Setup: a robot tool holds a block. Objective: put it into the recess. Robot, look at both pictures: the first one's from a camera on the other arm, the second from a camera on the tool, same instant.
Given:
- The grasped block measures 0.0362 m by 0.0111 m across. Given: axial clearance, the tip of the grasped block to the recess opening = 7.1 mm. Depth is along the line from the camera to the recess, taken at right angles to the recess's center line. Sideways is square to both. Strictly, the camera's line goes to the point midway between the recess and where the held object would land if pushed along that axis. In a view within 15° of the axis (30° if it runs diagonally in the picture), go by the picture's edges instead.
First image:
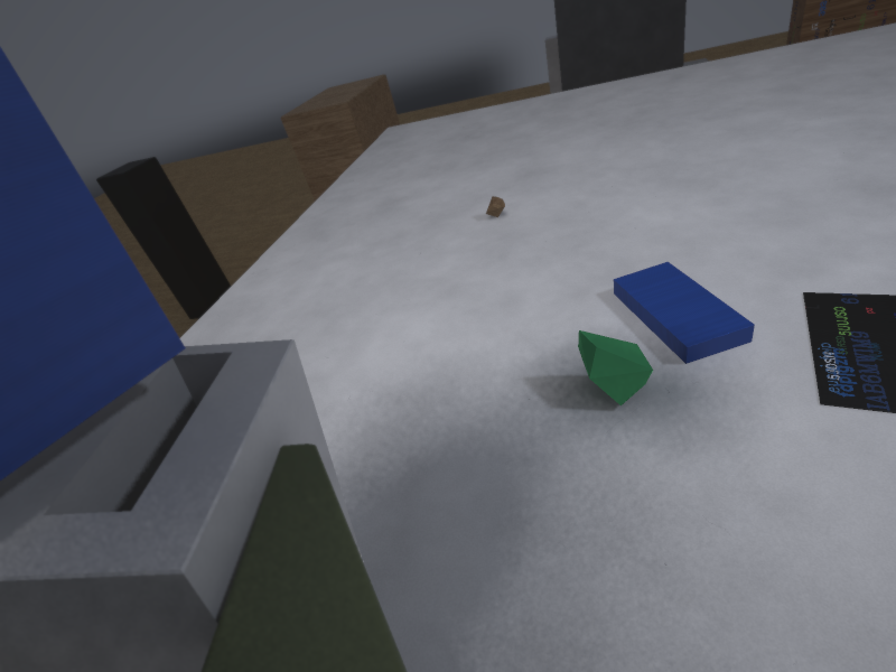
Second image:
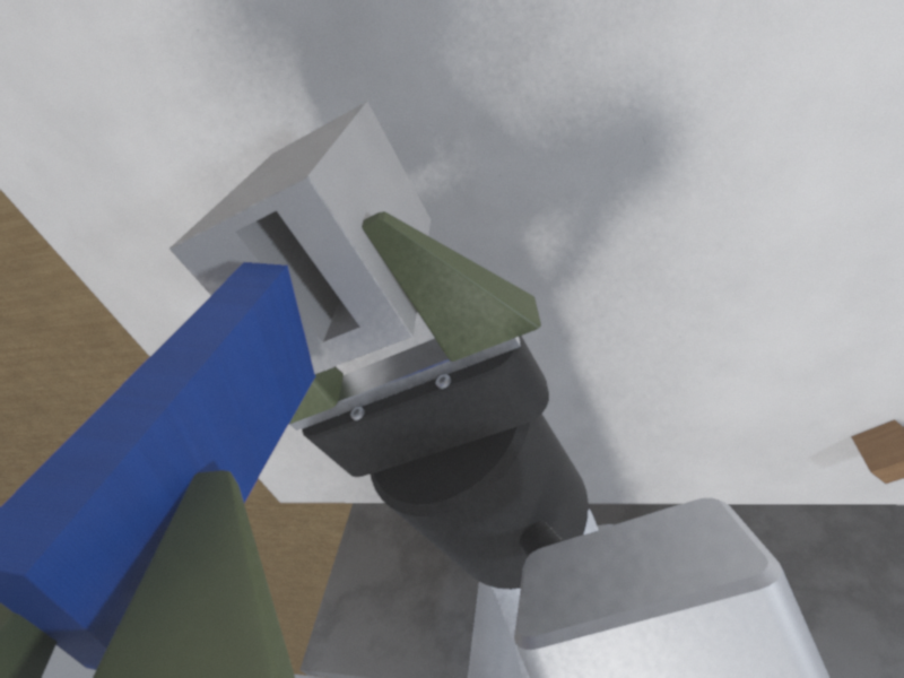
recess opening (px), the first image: [155, 418]
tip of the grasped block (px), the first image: [69, 413]
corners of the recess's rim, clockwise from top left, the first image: [171, 355], [232, 351], [131, 511], [43, 515]
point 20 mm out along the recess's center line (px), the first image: [99, 320]
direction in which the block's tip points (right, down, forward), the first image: [0.22, 0.83, 0.52]
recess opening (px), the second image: [301, 282]
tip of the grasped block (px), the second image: [283, 323]
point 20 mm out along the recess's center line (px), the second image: [278, 325]
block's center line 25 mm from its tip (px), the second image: [235, 389]
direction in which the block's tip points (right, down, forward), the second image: [0.17, -0.62, 0.77]
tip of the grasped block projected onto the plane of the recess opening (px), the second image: [290, 308]
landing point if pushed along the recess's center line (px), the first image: [91, 445]
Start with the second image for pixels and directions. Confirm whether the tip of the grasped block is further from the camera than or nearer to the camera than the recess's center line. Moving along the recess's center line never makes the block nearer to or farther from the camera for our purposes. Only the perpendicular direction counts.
further
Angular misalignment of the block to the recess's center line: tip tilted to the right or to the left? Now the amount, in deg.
right, 6°
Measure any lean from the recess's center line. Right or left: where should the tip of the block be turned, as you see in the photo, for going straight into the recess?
left
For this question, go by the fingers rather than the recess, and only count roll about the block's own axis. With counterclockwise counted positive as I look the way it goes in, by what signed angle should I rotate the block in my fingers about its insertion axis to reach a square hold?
4°
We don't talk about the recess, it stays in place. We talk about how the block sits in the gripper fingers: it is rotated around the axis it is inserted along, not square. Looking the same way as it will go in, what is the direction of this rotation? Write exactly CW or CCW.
CW
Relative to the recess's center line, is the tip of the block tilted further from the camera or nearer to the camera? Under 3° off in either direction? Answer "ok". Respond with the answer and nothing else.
nearer
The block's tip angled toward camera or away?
toward
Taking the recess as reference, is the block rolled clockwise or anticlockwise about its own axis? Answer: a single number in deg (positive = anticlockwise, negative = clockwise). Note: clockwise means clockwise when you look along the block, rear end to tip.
-25
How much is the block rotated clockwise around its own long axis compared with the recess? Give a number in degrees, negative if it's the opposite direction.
25
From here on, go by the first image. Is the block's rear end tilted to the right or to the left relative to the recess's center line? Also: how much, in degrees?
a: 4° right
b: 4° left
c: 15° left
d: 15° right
b
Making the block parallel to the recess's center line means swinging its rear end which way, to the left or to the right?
right
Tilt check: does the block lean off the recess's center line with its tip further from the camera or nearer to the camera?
nearer
